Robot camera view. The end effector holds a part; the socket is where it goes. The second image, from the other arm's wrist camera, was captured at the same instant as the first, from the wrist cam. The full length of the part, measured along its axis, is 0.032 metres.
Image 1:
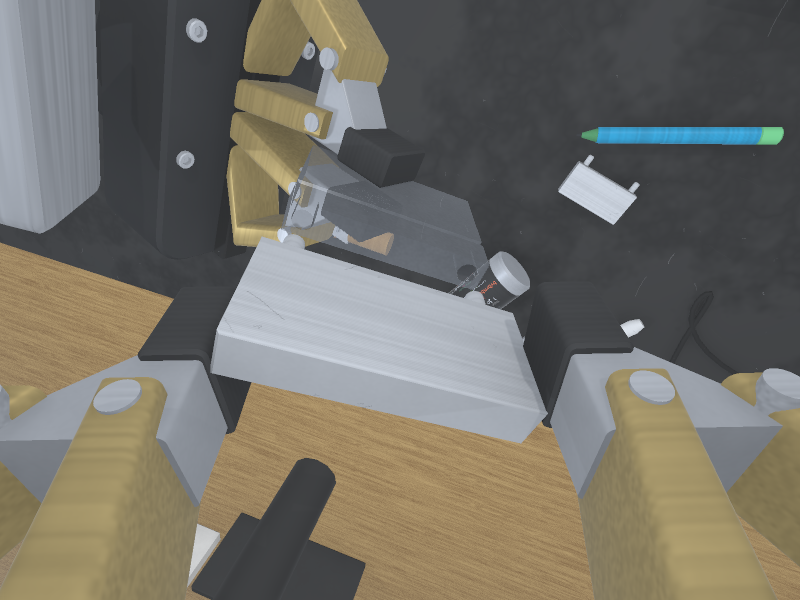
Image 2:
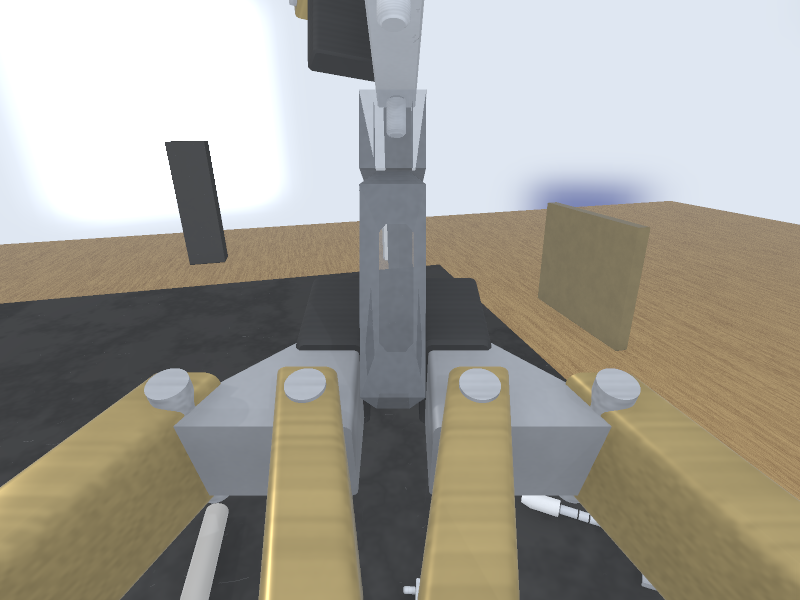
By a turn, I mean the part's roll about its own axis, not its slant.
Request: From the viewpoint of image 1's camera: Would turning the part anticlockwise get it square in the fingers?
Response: yes
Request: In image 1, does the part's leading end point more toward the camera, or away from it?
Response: away
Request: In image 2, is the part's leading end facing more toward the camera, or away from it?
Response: toward
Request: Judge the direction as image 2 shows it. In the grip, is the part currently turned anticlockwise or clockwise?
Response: anticlockwise
